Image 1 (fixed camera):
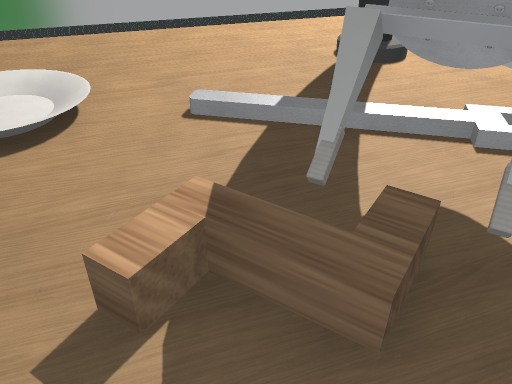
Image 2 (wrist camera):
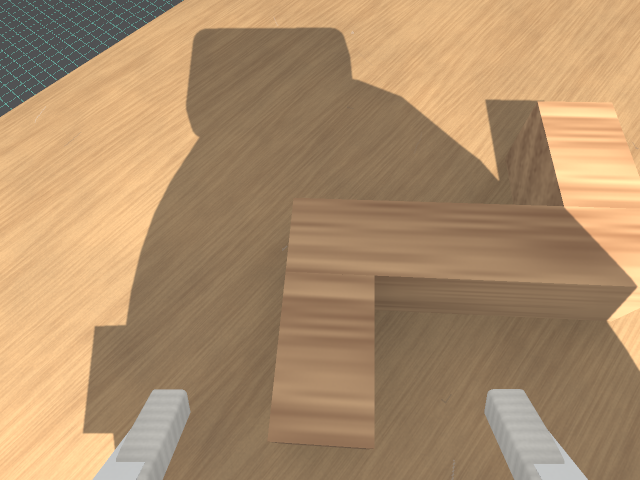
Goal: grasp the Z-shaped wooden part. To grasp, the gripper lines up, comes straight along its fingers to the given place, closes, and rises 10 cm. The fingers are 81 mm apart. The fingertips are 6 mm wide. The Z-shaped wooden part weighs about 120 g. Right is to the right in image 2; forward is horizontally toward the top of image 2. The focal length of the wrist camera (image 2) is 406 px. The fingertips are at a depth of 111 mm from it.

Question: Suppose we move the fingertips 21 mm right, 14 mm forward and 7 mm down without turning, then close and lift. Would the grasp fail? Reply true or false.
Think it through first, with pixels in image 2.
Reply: Open fingertips: (270, 353) and (539, 352)
Their height above the table: 25 mm
Way in: clear.
The fingers overlap it by 18 mm from their tips.
Width at the pads: 28 mm
Once gripped, the pads press on it head-on.
Weight: about 120 g
Center of mass: (458, 261)
The pads can hold that.
Answer: false
